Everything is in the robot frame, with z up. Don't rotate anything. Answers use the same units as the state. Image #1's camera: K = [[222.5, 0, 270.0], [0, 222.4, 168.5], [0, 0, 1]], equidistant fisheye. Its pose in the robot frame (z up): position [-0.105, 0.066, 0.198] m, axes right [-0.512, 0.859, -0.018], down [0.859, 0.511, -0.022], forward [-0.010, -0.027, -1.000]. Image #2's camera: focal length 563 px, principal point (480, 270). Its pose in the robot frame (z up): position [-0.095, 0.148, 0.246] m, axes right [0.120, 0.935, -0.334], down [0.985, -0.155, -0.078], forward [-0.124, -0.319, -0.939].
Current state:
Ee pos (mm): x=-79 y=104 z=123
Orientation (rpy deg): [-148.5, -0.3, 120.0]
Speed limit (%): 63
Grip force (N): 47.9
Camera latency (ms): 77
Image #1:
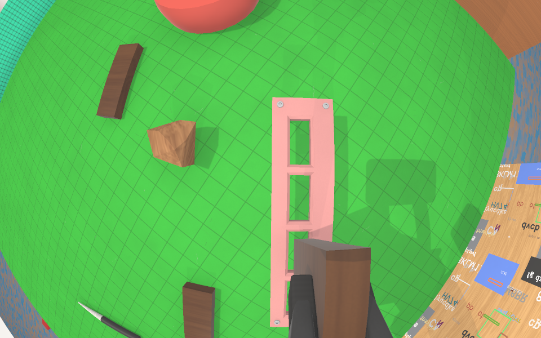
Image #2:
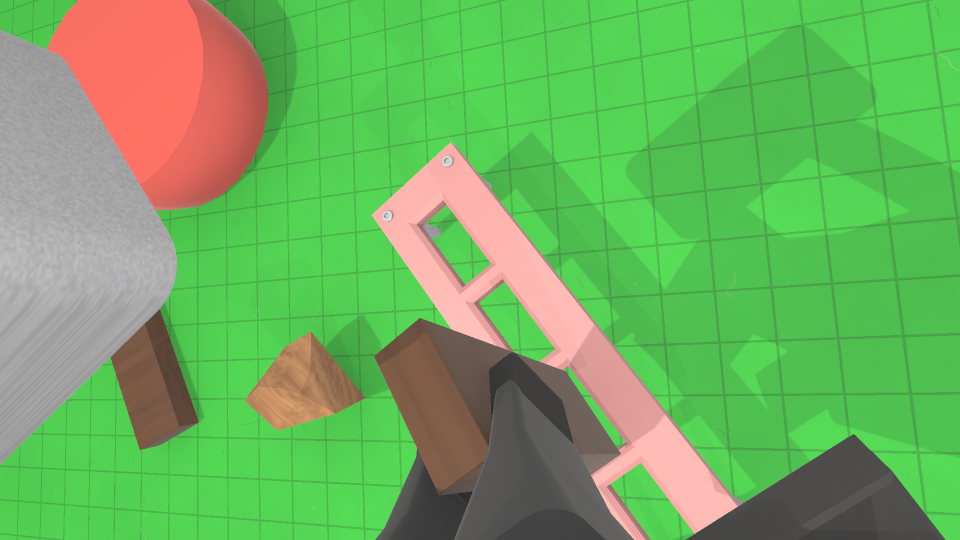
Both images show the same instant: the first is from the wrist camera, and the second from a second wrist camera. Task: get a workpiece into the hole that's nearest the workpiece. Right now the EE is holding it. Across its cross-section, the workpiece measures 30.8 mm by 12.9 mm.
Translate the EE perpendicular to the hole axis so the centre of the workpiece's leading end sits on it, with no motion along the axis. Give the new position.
x=-78 y=102 z=123
